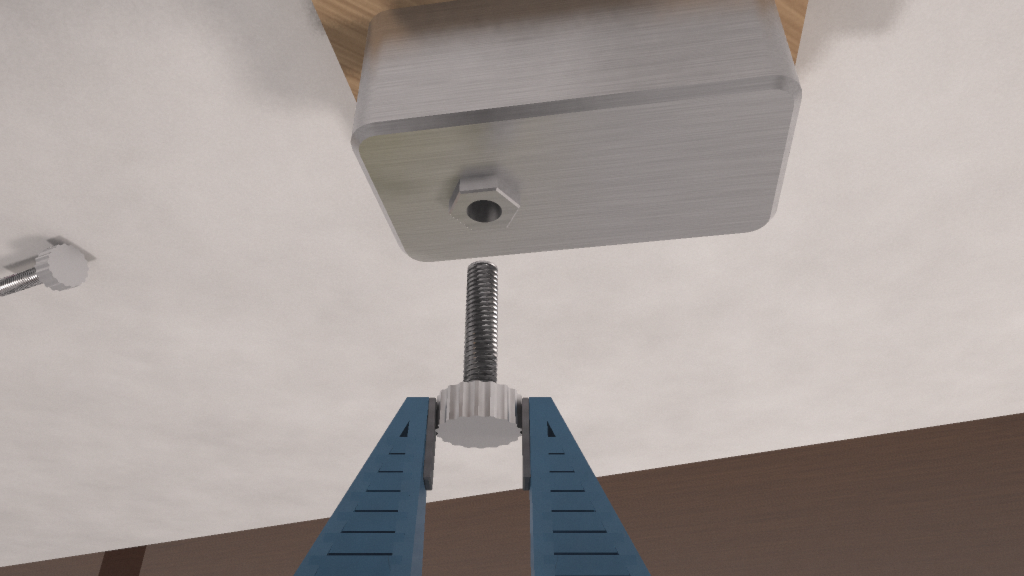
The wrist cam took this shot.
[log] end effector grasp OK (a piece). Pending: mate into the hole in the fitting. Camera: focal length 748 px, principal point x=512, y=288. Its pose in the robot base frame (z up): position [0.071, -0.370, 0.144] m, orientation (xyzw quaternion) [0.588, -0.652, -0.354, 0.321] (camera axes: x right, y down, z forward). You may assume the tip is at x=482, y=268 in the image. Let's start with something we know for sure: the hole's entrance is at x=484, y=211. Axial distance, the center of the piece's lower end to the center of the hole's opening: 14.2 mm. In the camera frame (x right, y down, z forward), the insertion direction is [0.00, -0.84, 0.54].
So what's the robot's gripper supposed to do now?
It's lined up and straight, so push it straight in.
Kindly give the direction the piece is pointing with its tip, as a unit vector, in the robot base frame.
[0.00, 0.00, -1.00]
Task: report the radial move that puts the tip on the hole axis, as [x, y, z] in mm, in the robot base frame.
[-0.5, 0.1, 0.0]
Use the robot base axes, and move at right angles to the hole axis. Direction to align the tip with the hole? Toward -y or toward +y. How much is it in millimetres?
0.1 mm +y
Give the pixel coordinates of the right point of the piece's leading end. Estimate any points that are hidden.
x=498, y=269
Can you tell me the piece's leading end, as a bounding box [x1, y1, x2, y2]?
[467, 259, 498, 277]
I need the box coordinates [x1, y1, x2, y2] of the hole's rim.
[466, 199, 502, 222]
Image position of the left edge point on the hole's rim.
x=466, y=210
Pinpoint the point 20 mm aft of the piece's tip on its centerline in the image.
x=480, y=364
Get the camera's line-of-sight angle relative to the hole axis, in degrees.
51
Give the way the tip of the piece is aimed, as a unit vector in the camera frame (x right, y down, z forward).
[0.00, -0.84, 0.54]
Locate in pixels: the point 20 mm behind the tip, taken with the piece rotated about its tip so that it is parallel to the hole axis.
x=480, y=363
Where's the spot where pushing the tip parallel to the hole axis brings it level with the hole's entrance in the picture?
x=484, y=209
